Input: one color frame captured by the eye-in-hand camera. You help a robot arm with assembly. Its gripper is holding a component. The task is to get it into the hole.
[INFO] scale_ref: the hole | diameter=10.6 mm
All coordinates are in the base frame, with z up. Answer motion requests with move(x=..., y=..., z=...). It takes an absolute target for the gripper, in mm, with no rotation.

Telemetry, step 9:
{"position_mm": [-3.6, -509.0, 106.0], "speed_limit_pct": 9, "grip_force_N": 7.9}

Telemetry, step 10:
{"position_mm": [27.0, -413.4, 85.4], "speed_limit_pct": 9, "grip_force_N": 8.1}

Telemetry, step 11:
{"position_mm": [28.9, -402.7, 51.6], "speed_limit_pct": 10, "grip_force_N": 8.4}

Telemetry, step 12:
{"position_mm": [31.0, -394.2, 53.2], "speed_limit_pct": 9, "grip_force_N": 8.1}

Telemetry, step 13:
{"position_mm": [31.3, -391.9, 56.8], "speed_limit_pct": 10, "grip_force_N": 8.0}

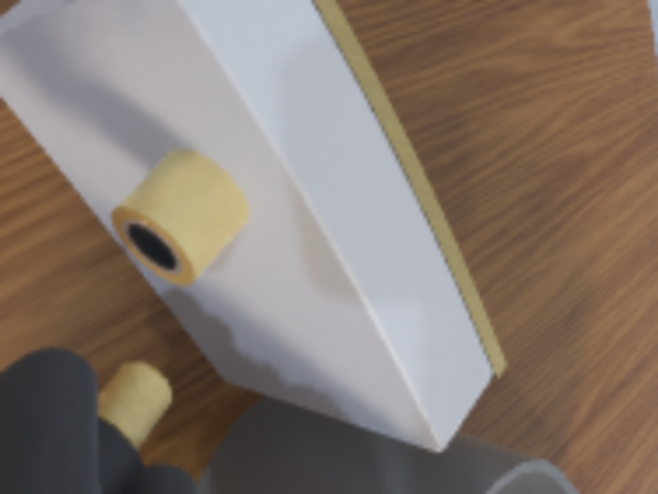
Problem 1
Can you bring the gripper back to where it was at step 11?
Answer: move(x=28.9, y=-402.7, z=51.6)

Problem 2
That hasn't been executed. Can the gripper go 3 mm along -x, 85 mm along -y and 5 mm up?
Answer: move(x=28.3, y=-476.9, z=61.8)
